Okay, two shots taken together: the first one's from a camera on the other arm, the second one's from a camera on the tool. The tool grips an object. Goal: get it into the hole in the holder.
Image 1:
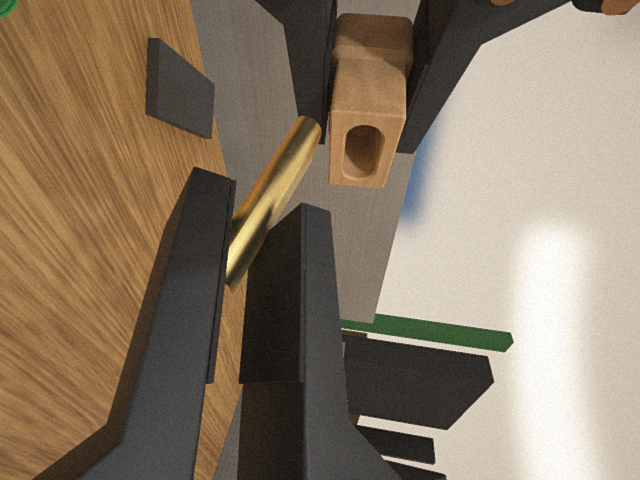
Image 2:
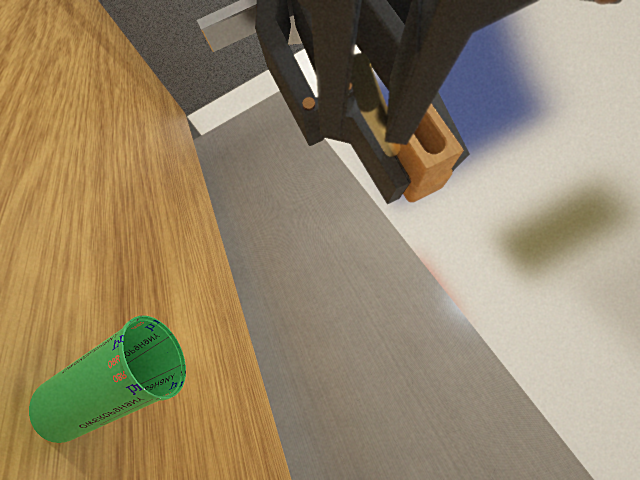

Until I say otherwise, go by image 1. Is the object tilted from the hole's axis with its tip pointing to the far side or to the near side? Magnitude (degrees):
Near side, 2°
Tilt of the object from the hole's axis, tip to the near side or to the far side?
Near side
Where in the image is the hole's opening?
(360, 156)
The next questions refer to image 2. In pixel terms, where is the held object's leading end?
(387, 134)
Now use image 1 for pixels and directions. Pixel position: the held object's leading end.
(304, 142)
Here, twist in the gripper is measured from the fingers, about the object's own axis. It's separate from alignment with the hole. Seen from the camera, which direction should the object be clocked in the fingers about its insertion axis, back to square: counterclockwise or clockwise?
clockwise
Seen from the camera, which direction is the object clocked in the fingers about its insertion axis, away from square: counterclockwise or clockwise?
counterclockwise
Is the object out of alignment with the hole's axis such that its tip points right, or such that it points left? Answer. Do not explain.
Right
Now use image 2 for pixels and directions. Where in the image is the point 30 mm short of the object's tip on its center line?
(366, 89)
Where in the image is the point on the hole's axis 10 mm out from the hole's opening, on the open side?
(433, 112)
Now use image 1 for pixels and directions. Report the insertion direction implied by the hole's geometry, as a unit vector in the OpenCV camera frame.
[0.11, -0.91, 0.41]
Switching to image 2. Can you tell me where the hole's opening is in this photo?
(426, 131)
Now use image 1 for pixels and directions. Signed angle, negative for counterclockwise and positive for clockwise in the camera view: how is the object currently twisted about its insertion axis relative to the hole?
14°
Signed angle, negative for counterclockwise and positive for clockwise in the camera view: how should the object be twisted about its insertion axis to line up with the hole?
-14°
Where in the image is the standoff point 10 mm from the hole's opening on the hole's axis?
(358, 194)
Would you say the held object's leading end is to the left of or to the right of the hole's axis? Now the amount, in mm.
Left, 12 mm
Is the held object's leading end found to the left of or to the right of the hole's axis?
Left
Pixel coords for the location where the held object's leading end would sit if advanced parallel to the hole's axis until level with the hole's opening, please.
(305, 137)
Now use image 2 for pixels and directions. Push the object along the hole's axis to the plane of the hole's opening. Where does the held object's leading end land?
(387, 137)
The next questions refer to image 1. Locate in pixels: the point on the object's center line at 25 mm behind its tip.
(242, 243)
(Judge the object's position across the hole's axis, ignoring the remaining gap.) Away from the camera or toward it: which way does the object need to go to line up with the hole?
away
